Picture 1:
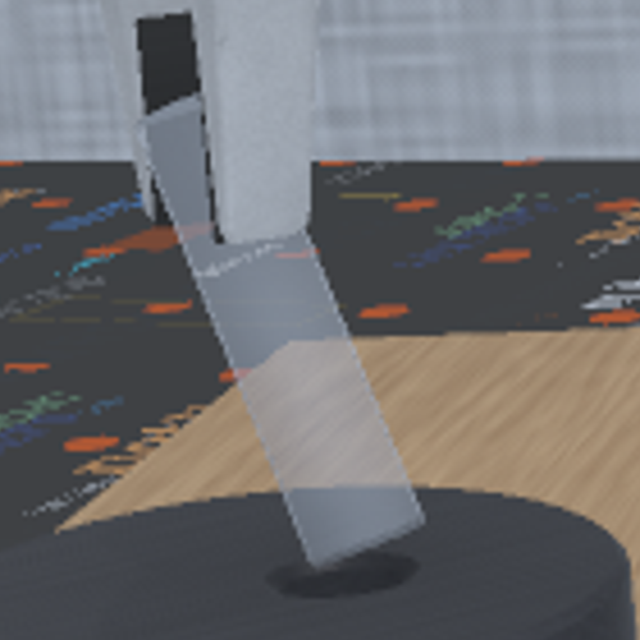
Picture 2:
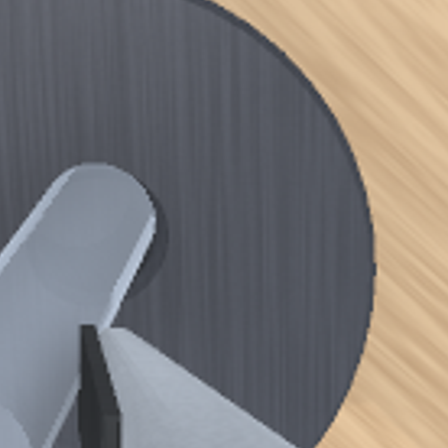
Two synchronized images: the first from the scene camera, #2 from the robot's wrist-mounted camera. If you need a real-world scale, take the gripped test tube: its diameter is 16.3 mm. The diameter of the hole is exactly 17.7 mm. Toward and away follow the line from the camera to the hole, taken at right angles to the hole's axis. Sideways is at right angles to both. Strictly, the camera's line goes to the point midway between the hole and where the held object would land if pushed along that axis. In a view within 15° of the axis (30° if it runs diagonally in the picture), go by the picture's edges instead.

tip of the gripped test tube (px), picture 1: (369, 547)
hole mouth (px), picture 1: (342, 574)
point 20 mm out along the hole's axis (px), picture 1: (326, 427)
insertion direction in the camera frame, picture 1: [0.12, 0.98, 0.12]
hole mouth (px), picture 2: (97, 239)
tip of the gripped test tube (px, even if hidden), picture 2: (100, 214)
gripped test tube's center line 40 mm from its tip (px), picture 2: (22, 342)
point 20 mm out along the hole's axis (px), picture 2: (115, 277)
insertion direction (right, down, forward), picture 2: [-0.07, -0.26, 0.96]
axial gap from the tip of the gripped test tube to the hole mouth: 2.9 mm
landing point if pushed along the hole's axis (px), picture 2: (97, 210)
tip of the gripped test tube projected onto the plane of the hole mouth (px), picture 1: (372, 568)
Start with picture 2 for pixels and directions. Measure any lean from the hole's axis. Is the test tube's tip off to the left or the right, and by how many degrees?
The right, 22°
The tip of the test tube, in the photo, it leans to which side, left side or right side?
right
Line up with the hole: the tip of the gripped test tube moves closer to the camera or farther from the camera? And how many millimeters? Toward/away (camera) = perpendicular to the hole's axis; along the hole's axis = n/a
farther, 3.9 mm
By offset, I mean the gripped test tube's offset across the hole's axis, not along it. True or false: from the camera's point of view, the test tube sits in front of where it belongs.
True
